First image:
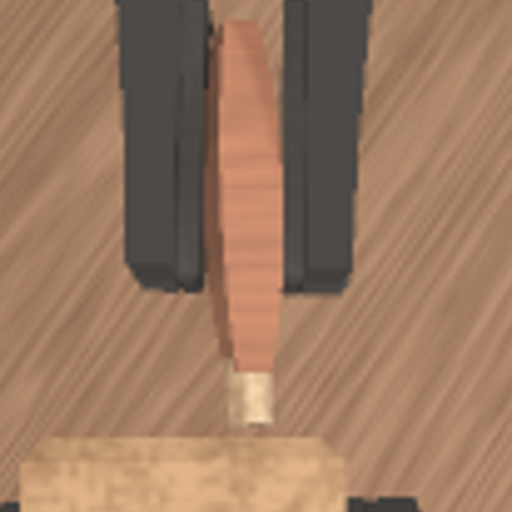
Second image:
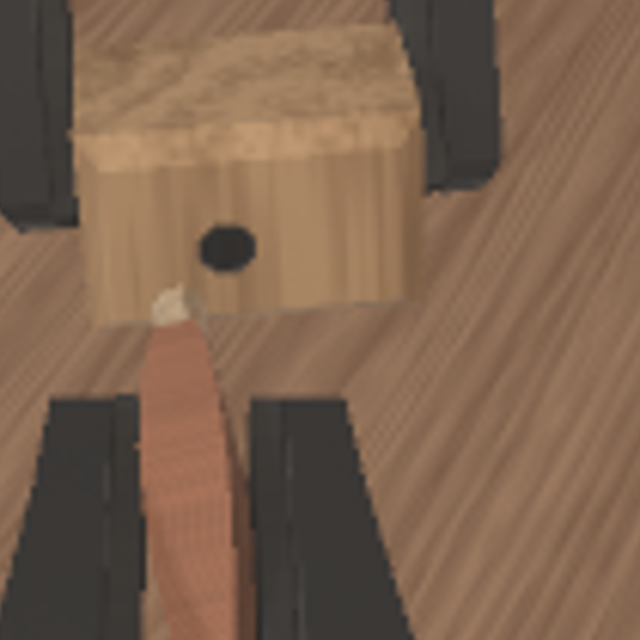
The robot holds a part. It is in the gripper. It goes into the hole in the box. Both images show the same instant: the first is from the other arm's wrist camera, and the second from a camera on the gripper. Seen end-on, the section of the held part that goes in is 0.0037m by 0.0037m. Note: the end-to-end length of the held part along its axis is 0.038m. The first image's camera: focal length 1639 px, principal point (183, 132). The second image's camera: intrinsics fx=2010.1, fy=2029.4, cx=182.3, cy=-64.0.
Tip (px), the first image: (250, 424)
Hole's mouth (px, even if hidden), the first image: (206, 440)
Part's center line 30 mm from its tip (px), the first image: (238, 103)
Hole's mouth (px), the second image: (227, 249)
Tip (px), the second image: (178, 307)
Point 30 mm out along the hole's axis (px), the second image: (255, 520)
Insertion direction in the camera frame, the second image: [-0.04, -0.43, 0.90]
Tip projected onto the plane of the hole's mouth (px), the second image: (178, 295)
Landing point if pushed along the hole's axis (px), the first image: (250, 441)
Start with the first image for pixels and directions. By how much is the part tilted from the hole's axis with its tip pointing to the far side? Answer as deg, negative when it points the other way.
-1
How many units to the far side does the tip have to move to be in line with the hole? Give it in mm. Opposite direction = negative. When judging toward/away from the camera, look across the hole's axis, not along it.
-4
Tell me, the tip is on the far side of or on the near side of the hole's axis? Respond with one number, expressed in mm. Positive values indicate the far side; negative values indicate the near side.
4
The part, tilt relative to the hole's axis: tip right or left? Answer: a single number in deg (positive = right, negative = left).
1
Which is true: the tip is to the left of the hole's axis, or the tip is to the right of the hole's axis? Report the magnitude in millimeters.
Right, 4 mm
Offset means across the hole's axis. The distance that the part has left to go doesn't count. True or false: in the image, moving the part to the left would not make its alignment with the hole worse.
True
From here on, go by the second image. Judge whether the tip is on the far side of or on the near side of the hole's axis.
Far side
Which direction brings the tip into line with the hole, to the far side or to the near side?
Near side
